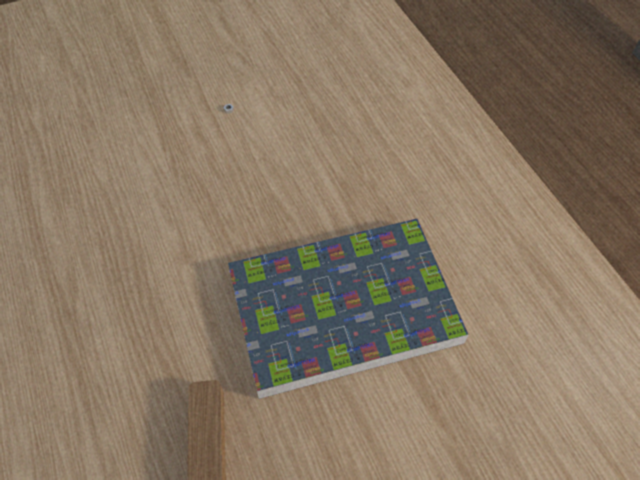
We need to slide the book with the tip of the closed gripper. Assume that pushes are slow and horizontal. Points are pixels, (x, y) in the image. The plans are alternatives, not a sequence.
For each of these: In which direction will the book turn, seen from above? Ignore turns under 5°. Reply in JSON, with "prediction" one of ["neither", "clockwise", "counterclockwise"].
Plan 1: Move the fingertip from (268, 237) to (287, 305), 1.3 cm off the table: {"prediction": "counterclockwise"}
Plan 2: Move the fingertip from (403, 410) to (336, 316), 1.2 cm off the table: {"prediction": "clockwise"}
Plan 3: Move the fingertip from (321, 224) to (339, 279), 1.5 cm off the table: {"prediction": "neither"}
